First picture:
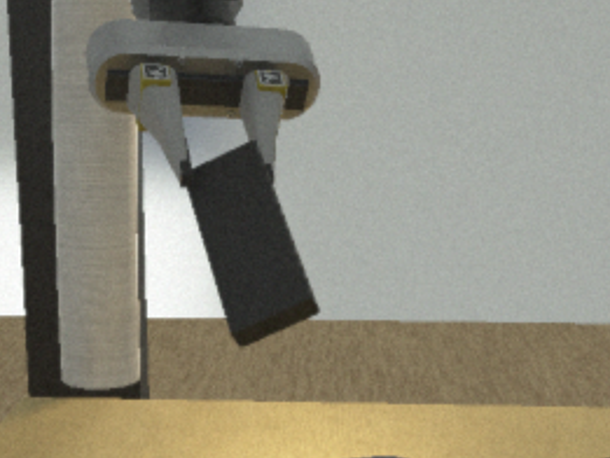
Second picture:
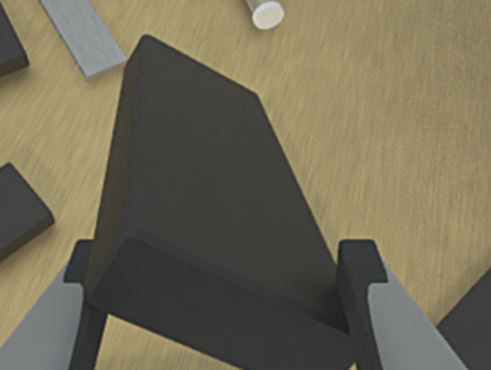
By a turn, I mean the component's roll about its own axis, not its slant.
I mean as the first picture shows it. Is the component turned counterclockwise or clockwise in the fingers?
Counterclockwise
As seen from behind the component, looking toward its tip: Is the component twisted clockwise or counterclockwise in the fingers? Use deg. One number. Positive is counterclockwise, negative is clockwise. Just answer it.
-31
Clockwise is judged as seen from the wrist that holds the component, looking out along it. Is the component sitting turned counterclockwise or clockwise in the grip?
Clockwise
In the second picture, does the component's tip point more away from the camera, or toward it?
Away
